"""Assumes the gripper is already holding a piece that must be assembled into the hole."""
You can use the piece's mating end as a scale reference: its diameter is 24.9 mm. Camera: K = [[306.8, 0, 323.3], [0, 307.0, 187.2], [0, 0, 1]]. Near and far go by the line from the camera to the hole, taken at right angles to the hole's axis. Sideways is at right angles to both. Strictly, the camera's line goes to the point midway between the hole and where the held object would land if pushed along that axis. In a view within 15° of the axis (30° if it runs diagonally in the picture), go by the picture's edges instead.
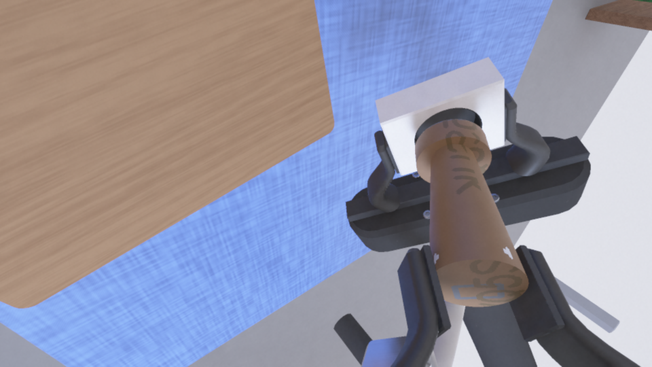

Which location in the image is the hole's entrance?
(447, 134)
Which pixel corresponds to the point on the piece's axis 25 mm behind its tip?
(459, 196)
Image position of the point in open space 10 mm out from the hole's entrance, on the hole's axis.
(454, 151)
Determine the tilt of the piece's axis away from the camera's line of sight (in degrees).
43°
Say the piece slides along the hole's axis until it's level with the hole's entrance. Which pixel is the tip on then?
(440, 124)
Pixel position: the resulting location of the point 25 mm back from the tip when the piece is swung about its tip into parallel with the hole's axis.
(470, 197)
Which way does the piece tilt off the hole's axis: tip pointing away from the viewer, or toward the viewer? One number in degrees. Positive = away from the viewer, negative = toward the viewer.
+5
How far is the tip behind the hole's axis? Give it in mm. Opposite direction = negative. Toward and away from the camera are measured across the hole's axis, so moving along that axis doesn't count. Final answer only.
-7.2
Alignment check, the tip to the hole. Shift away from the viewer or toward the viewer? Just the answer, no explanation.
Away
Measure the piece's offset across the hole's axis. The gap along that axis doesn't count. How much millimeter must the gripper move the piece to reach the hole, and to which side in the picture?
0.9 mm to the right
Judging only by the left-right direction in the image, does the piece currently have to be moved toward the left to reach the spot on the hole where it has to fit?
No
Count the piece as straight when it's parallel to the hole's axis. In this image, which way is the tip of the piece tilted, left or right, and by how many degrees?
Right, 7 degrees
